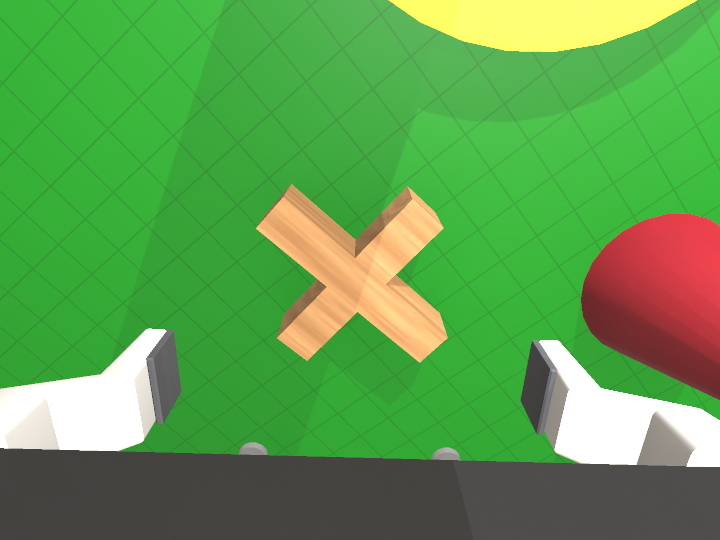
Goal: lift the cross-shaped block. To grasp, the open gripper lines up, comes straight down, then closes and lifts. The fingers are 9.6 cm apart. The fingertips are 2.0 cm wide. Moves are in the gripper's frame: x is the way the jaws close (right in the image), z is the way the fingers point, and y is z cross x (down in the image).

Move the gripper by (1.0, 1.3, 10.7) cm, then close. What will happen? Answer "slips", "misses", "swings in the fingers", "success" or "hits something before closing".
success

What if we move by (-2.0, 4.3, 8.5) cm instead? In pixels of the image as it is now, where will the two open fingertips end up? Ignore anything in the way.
(208, 338) and (411, 343)

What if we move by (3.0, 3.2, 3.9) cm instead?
(305, 378) and (560, 385)

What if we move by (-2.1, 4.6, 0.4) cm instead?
(132, 475) and (432, 483)

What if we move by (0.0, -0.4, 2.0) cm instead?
(199, 315) and (507, 324)
